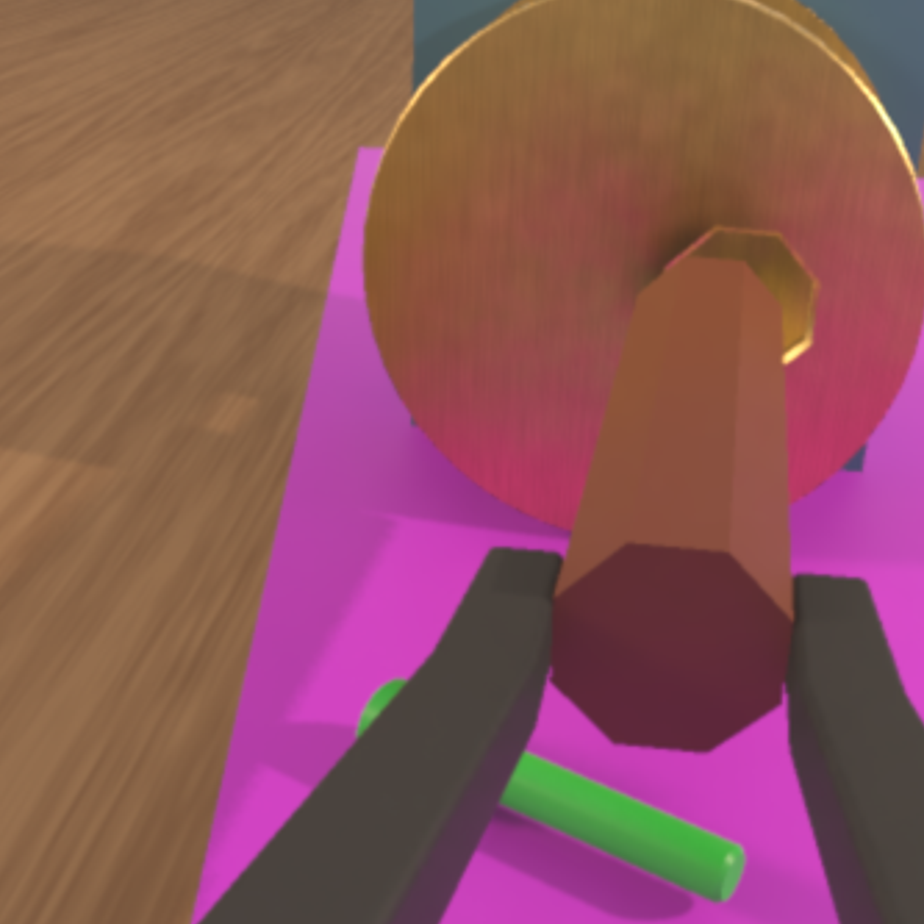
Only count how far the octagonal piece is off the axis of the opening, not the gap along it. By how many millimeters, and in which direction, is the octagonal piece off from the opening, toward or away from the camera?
1.1 mm away from the camera
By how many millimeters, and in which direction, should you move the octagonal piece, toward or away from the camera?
1.1 mm toward the camera
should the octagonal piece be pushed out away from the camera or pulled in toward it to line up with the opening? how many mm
pulled in toward the camera, 1.1 mm
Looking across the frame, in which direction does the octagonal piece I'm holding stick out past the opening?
To the left.
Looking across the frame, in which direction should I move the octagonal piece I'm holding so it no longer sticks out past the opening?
To the right.
